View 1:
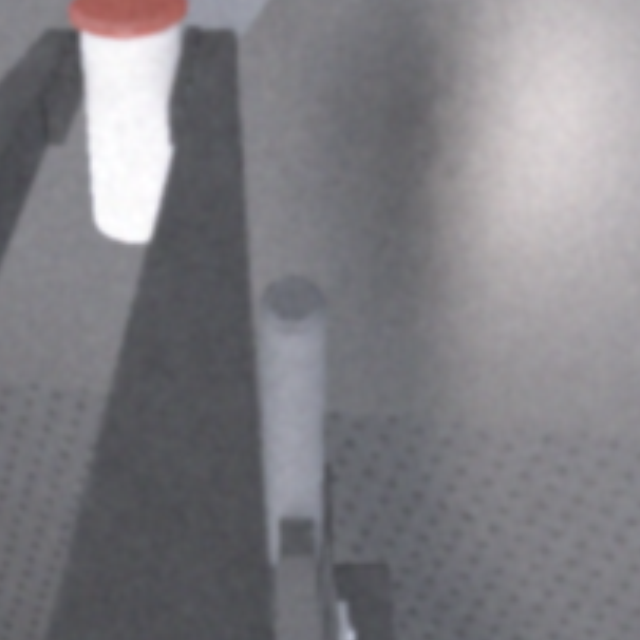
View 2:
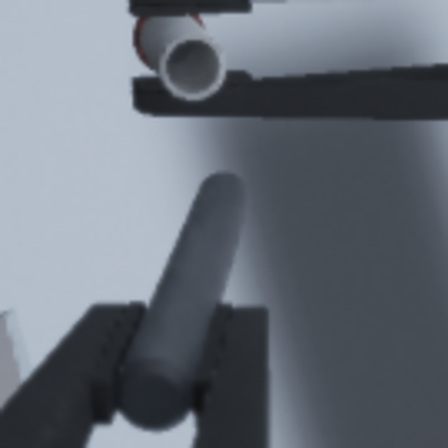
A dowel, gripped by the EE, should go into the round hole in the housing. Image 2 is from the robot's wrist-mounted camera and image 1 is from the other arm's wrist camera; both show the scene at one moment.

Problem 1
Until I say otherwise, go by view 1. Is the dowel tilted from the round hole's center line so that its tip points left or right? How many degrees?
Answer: 1° left

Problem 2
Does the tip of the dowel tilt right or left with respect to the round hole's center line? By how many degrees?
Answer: 1° left

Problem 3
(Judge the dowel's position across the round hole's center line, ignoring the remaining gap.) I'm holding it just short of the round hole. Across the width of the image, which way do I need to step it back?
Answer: To the left.

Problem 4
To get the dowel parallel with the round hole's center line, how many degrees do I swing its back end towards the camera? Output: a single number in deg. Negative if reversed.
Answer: +16

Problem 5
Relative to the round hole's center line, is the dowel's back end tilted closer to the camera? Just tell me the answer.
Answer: no

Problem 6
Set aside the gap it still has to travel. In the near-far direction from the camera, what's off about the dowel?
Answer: It's too near the camera.

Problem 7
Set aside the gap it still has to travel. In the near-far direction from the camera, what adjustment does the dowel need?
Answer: Move it farther from the camera.

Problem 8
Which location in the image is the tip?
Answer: (292, 300)

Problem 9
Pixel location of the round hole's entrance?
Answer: (141, 213)

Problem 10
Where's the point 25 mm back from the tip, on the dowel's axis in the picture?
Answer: (293, 392)

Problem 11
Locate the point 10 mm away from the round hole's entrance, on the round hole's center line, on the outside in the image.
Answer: (145, 270)

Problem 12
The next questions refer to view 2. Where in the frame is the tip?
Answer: (224, 195)

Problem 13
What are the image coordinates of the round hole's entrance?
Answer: (193, 66)

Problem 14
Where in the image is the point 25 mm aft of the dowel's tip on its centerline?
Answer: (208, 240)

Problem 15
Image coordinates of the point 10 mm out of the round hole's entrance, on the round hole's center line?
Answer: (201, 77)

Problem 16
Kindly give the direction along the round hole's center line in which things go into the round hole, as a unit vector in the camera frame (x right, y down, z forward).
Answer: [-0.24, -0.27, 0.93]

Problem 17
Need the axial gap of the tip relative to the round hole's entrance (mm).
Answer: 12

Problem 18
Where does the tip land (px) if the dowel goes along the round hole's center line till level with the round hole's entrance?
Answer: (213, 176)

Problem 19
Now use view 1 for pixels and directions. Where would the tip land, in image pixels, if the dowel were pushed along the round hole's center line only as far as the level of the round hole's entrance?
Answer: (292, 228)
